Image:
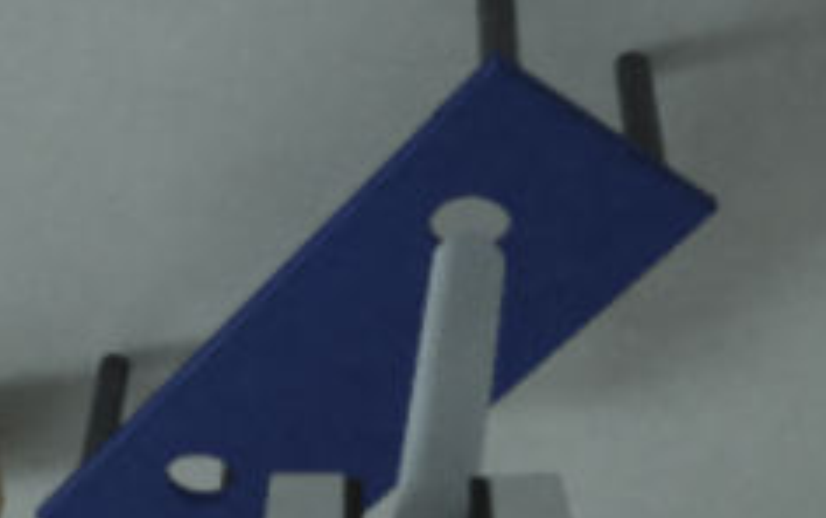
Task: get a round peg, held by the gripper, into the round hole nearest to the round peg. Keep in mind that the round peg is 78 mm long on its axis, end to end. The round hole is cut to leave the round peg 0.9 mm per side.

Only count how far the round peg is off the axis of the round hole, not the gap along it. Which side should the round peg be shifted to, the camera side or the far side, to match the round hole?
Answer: The far side, 5.7 mm.

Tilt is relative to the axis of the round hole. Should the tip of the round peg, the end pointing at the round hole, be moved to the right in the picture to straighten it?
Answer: No

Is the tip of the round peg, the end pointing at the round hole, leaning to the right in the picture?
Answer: Yes
